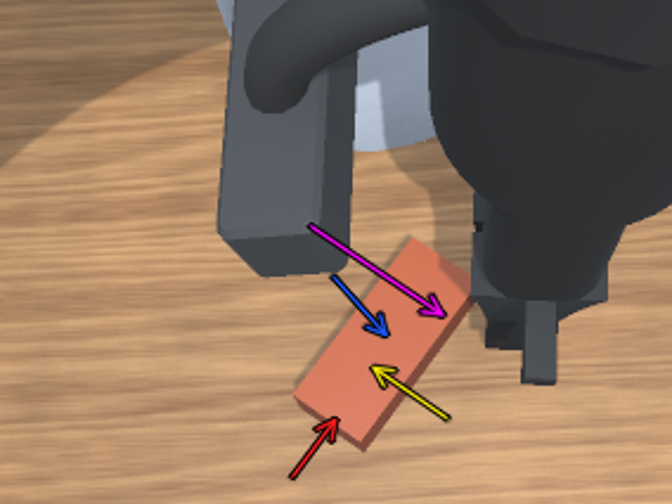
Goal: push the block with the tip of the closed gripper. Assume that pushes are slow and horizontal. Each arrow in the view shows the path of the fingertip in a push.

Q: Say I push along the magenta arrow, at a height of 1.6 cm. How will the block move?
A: It slides, and turns clockwise by about 45° (seen from above).
